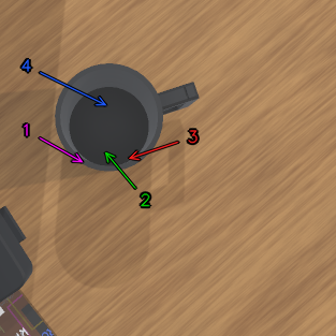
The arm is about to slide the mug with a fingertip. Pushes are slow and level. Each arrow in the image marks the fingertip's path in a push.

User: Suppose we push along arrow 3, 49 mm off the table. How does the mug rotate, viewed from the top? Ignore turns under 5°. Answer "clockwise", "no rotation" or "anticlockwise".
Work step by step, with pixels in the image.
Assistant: The push goes from [178, 142] to [129, 158].
In the image, it goes mostly left.
The center of mass is at [117, 120].
The push's line passes below the center of mass.
Pushing left, below the center of mass, turns it clockwise.
Answer: clockwise
